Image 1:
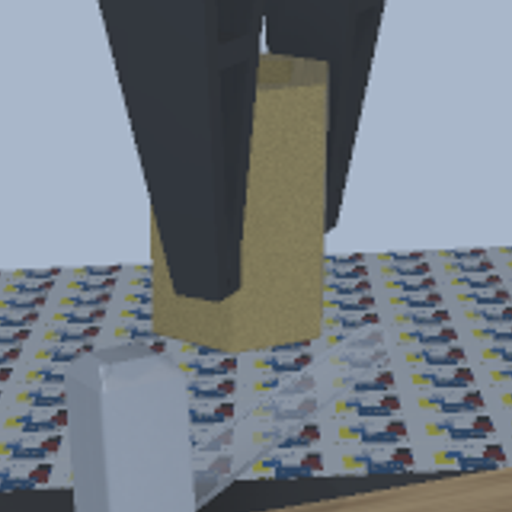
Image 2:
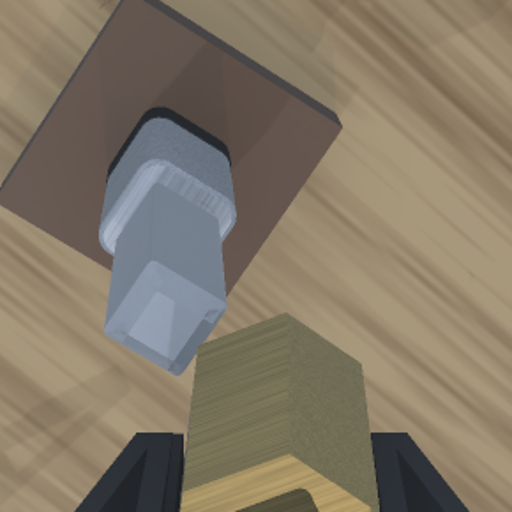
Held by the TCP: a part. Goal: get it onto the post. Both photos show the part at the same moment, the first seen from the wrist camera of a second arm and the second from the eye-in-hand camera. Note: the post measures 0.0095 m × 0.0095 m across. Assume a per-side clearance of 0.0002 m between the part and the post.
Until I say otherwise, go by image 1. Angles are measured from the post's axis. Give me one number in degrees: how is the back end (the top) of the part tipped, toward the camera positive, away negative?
+6°
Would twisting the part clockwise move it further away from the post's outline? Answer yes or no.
Yes
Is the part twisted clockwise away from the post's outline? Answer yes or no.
Yes
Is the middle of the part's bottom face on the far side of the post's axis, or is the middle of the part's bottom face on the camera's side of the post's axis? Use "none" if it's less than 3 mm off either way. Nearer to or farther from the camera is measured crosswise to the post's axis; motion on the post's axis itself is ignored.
far side
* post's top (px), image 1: (123, 353)
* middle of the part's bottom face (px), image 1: (240, 320)
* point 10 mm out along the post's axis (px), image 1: (115, 253)
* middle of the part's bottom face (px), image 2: (274, 394)
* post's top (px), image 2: (165, 326)
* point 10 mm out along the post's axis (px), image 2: (164, 367)
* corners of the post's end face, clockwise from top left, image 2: (153, 276), (218, 315), (176, 375), (112, 337)
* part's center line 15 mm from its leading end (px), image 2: (274, 479)
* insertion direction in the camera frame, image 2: [-0.07, -0.22, 0.97]
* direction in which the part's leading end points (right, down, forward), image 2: [0.00, -0.31, 0.95]
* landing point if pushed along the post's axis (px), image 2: (273, 390)
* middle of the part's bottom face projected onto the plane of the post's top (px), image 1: (240, 330)
